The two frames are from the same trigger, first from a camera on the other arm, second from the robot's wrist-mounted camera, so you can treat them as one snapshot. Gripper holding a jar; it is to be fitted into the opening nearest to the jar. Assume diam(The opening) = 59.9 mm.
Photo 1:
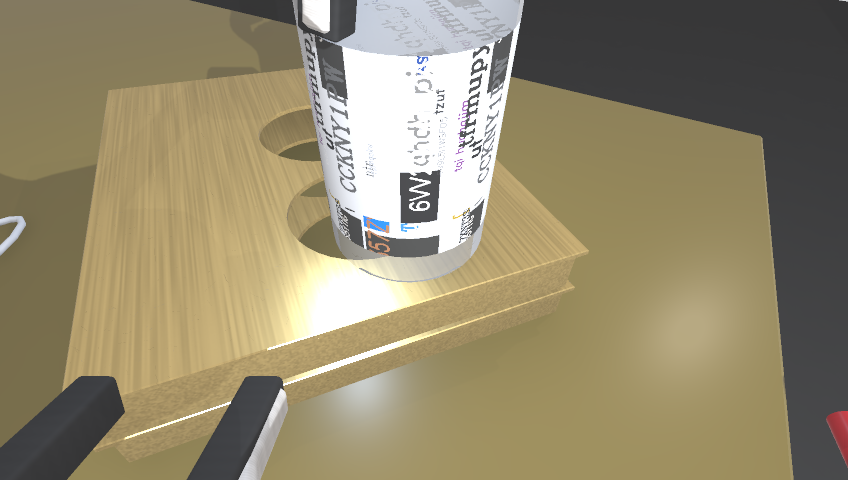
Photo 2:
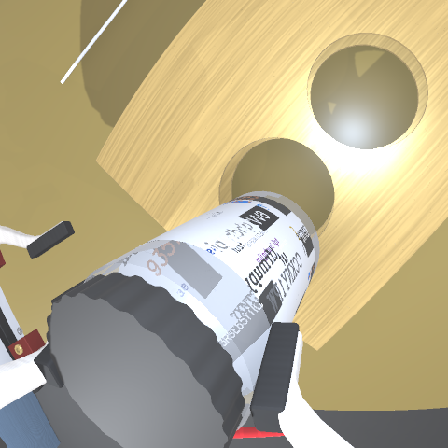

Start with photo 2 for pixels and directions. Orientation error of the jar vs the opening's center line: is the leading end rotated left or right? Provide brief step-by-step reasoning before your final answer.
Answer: Leading end at (265, 245)
50 mm back along its center line: (225, 286)
If it were straight, that would be at (238, 283)
The difference has a component of 14.0 px left
At about 2.53 px/mm, that's 14.0 / 2.53 = 5.5 mm
Its tail end leans asin(5.5 / 50) = 6° that way, so its leading end points right
So: right
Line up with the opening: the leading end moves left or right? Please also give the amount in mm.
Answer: 5.0 mm right
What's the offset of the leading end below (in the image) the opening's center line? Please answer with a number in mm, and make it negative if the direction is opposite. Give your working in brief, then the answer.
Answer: Leading end at (265, 245), opening at (274, 197)
Gap along the axis ≈ 4.0 mm
Pushed straight in, it lands at (267, 243)
Its miss has a component of 45.9 px down in the image
Scale that way ≈ 1.93 px/mm
Offset = 45.9 / 1.93 = 23.8 mm
So: 23.8
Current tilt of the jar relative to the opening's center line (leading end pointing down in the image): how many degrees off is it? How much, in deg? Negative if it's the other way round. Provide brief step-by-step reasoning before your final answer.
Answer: Leading end at (265, 245)
50 mm back along its center line: (225, 286)
If it were straight, that would be at (238, 283)
The difference has a component of 4.0 px down in the image
At about 2.49 px/mm, that's 4.0 / 2.49 = 1.6 mm
Its tail end leans asin(1.6 / 50) = 2° that way, so its leading end points up in the image
So: -2
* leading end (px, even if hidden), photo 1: (408, 226)
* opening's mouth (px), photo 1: (361, 209)
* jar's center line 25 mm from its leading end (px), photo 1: (408, 176)
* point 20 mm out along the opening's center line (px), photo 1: (359, 167)
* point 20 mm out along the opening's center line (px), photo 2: (266, 204)
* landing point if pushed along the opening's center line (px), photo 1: (408, 234)
